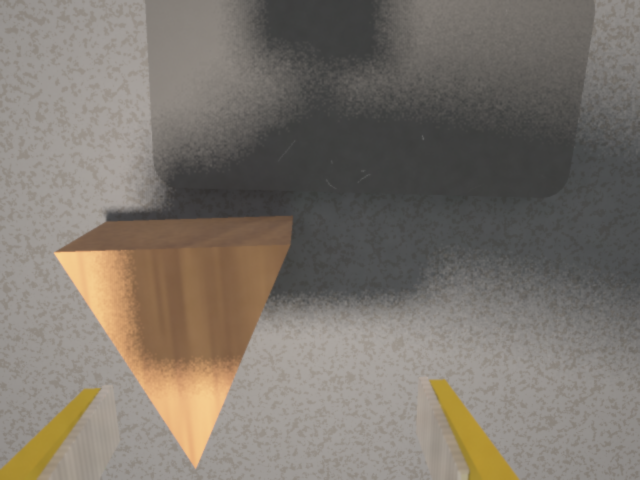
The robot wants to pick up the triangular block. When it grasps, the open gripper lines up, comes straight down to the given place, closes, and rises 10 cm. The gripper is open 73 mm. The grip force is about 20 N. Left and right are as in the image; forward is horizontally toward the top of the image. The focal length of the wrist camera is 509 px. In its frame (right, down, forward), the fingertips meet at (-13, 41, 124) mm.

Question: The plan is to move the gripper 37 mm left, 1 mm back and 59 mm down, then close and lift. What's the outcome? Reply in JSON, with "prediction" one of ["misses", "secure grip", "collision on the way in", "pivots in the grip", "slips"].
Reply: {"prediction": "secure grip"}

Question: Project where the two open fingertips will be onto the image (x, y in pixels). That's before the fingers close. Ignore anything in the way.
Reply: (70, 318) and (278, 313)

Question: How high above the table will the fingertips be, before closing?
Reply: 21 mm
